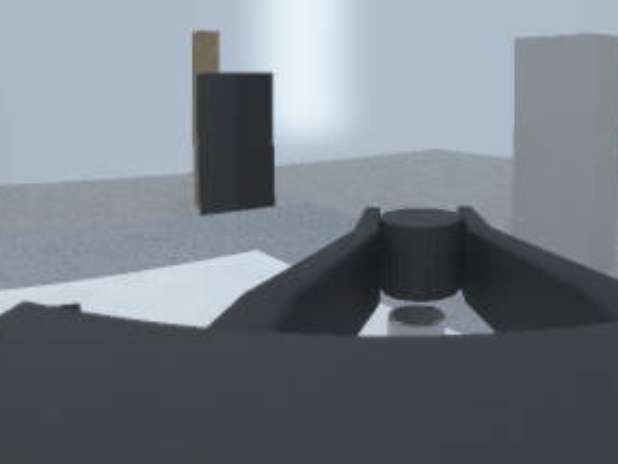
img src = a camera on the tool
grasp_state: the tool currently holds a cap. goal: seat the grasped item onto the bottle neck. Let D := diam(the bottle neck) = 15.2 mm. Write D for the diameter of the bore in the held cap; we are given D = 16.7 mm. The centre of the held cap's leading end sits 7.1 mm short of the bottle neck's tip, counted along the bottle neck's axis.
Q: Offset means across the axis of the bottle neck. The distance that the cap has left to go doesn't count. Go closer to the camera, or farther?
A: Closer.
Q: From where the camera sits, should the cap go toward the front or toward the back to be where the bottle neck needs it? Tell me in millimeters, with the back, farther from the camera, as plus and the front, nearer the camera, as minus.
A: -2.4 mm
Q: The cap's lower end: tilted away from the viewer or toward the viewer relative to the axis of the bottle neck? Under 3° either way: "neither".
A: neither
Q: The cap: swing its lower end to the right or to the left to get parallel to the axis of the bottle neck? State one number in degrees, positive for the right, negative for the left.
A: 0
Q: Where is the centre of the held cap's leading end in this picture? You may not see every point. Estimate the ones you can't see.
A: x=419, y=287
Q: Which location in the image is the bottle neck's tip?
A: x=416, y=315
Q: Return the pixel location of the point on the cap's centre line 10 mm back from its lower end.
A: x=420, y=251
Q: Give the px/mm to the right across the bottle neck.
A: 3.8
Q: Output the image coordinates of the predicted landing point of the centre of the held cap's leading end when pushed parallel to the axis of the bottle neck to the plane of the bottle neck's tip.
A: x=419, y=311
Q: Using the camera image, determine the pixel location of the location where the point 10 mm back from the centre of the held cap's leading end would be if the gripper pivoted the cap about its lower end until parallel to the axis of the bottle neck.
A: x=420, y=251
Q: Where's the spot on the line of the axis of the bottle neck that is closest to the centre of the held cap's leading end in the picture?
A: x=416, y=290
